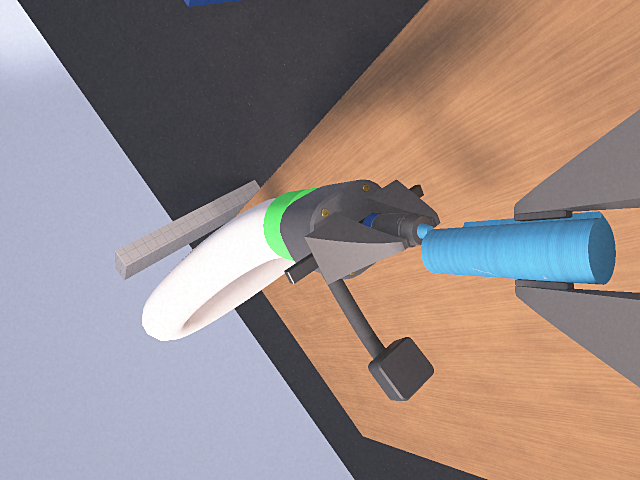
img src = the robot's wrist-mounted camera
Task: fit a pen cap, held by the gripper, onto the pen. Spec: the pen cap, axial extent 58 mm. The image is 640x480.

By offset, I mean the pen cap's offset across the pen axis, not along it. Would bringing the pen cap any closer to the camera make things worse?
Yes
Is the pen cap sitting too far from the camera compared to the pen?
No
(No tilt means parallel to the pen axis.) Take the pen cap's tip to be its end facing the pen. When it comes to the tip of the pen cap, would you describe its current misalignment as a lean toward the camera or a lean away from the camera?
Toward
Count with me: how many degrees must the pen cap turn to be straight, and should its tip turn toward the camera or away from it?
2 degrees, away from the camera.
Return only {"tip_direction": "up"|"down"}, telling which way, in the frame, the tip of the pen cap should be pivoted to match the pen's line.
{"tip_direction": "up"}
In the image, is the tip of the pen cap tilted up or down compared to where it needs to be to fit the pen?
down
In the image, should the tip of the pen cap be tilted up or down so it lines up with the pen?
up
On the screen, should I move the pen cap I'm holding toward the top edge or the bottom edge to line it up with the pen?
top
